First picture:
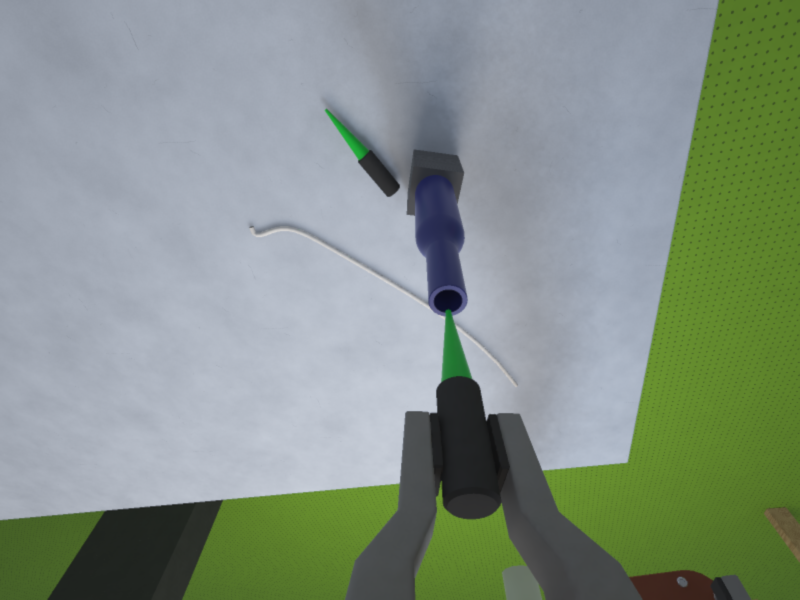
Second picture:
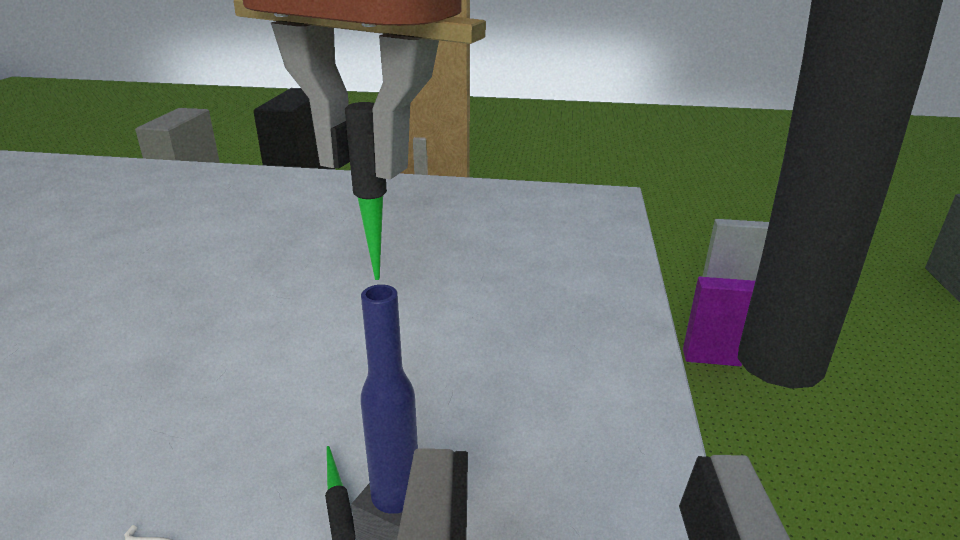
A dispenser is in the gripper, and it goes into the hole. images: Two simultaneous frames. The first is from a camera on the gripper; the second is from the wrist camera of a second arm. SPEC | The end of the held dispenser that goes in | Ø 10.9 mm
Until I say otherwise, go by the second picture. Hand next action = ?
It's lined up and straight, so guide it straight in.
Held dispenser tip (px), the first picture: (448, 311)
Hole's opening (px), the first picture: (448, 301)
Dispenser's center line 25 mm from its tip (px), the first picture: (453, 354)
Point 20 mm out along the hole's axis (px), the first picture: (451, 331)
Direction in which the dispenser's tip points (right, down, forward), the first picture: [0.03, -0.57, 0.82]
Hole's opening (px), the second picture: (379, 293)
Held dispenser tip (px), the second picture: (377, 279)
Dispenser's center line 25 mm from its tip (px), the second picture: (373, 228)
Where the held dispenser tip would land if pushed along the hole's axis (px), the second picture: (378, 293)
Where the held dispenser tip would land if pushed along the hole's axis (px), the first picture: (447, 301)
